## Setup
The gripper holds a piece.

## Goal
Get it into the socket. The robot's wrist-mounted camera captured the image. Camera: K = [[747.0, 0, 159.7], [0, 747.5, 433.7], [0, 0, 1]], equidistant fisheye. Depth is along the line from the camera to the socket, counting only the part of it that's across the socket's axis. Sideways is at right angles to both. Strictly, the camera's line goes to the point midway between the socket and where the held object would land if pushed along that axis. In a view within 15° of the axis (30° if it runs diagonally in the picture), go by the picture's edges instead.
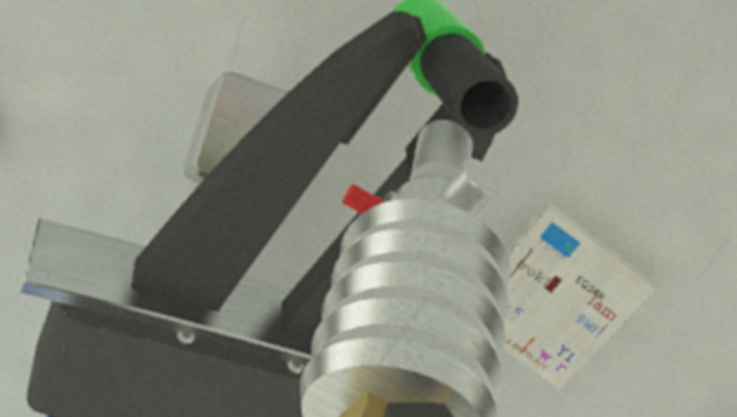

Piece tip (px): [445, 141]
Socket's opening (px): [486, 105]
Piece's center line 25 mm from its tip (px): [430, 236]
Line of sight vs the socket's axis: 33°
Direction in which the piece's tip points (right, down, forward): [0.35, -0.82, 0.46]
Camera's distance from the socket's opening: 13.8 cm
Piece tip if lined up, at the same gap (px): [496, 119]
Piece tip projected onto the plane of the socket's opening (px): [436, 127]

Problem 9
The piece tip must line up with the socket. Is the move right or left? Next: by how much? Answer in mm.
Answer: 10 mm right

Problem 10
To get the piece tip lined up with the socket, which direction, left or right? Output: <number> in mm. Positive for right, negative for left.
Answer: +10

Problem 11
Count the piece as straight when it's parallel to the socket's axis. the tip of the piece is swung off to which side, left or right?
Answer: right

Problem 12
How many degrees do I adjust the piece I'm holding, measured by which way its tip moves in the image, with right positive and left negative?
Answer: -22°
